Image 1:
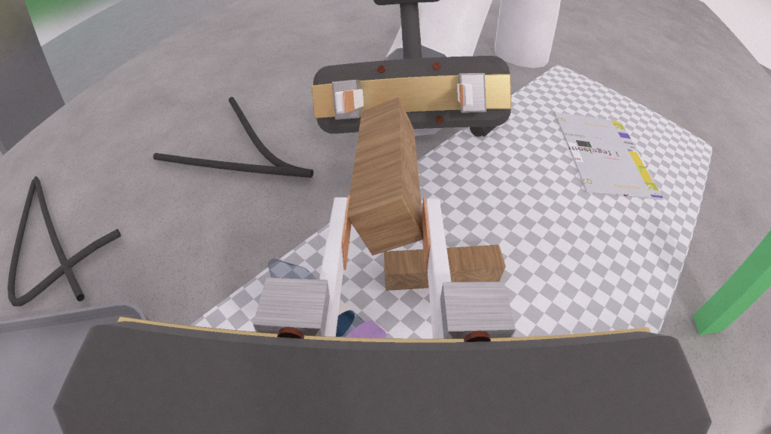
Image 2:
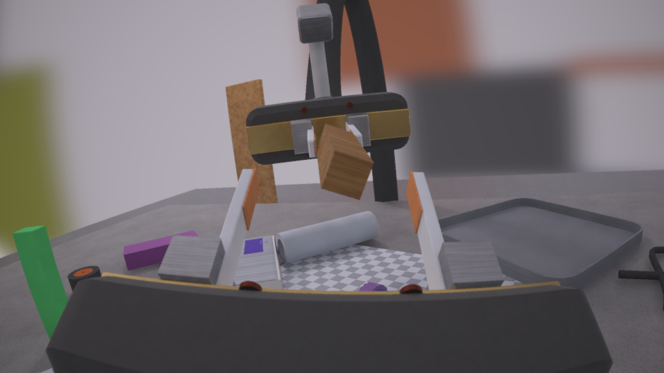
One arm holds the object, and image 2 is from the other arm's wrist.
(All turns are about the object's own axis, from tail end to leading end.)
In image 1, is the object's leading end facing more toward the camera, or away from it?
away

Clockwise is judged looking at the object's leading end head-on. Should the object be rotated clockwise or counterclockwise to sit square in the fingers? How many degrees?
25° counterclockwise

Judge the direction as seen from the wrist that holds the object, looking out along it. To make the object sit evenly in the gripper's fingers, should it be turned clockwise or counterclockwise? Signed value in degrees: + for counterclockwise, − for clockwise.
-25

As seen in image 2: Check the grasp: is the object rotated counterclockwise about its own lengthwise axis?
no

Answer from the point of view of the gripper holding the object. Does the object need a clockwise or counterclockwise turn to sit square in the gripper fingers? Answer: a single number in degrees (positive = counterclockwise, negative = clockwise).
-25
